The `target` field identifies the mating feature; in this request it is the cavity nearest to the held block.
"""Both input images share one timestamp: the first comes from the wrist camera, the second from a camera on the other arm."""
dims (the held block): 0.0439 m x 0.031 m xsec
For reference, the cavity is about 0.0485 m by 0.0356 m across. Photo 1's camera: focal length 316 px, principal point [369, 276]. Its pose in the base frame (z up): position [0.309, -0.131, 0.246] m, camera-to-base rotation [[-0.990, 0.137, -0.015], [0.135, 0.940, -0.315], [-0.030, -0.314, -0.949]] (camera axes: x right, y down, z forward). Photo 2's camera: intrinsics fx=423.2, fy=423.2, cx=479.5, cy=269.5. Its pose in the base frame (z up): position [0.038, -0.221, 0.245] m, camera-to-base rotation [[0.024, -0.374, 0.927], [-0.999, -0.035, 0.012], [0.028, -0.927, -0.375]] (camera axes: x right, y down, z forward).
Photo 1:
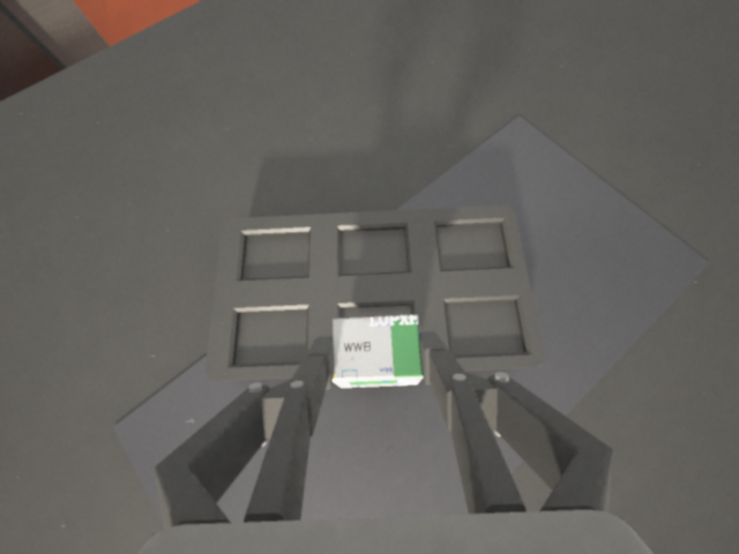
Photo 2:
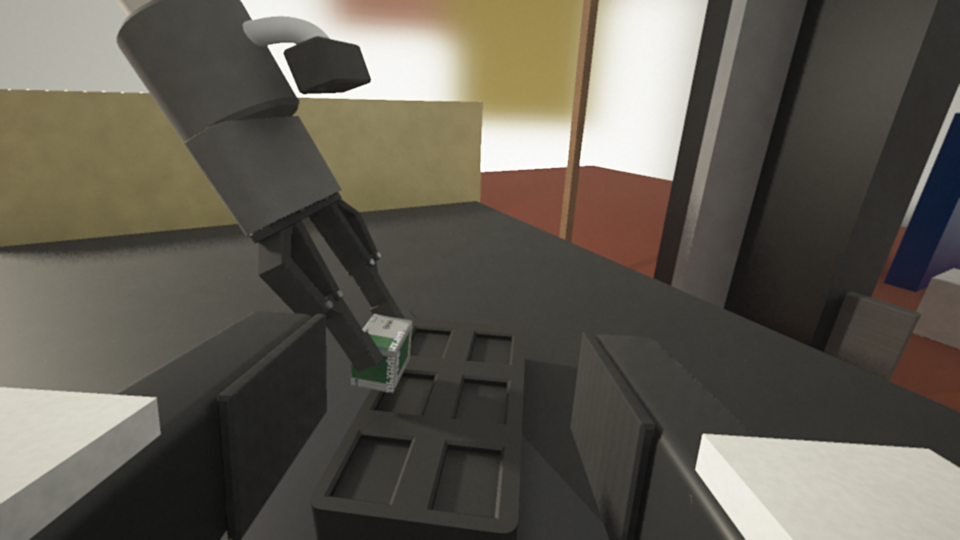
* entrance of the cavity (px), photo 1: [377, 330]
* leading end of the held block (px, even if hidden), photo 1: [377, 359]
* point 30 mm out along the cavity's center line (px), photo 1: [376, 322]
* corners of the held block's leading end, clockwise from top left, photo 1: [342, 336], [410, 333], [414, 382], [343, 385]
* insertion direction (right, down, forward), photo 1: [0.03, 0.31, 0.95]
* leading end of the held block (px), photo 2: [381, 372]
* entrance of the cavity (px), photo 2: [406, 389]
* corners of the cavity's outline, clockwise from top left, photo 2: [393, 369], [435, 373], [421, 413], [373, 408]
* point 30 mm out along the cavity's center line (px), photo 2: [405, 356]
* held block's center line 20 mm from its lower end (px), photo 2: [383, 350]
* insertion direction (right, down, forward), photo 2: [-0.03, 0.93, 0.37]
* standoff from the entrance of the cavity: 0.014 m
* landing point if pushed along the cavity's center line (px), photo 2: [382, 386]
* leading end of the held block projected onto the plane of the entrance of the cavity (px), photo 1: [377, 360]

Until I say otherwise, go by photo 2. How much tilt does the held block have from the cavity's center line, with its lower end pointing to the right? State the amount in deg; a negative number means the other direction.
-5.6

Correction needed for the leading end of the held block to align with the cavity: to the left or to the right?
right

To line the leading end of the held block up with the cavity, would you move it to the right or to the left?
right

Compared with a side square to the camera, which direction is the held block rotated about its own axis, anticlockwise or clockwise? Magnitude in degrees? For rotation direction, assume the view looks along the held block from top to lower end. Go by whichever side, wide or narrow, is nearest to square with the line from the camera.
17.2° clockwise

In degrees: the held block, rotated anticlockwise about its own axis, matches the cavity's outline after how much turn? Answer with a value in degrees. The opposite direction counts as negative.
0.0

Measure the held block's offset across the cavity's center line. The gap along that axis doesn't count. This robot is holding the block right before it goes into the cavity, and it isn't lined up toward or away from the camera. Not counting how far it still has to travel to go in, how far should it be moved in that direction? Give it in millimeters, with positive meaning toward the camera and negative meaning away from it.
+7 mm

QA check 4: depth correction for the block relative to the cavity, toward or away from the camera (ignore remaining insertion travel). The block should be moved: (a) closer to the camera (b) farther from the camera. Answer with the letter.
a
